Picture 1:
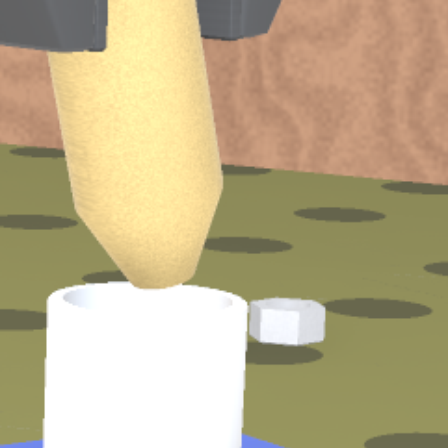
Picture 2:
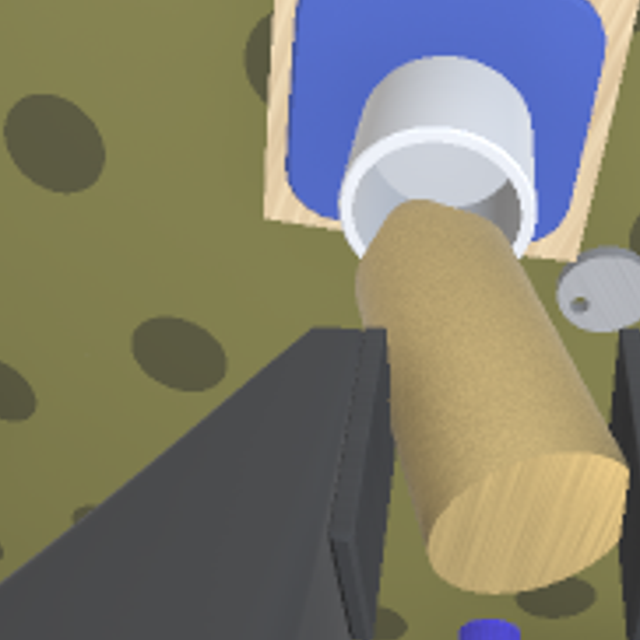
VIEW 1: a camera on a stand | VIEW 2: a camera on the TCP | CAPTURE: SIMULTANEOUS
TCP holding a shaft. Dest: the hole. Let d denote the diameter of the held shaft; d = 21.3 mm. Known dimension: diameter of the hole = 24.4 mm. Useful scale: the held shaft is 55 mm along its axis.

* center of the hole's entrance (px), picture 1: (147, 299)
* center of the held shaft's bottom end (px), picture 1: (162, 276)
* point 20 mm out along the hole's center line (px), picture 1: (153, 161)
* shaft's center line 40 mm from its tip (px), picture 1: (118, 13)
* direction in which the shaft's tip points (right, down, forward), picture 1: [0.20, 0.88, 0.42]
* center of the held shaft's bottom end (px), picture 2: (415, 226)
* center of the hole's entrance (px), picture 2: (436, 216)
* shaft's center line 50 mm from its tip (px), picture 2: (520, 490)
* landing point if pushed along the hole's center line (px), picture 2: (417, 214)
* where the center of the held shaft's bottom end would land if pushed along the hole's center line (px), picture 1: (161, 297)
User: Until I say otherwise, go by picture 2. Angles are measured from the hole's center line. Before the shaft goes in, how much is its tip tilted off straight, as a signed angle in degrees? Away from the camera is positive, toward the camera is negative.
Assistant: +3°
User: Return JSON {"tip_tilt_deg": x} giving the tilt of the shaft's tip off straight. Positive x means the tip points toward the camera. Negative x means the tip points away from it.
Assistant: {"tip_tilt_deg": -3}
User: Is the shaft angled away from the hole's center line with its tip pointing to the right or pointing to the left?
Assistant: left
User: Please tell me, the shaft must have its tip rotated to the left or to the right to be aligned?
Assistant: To the right.
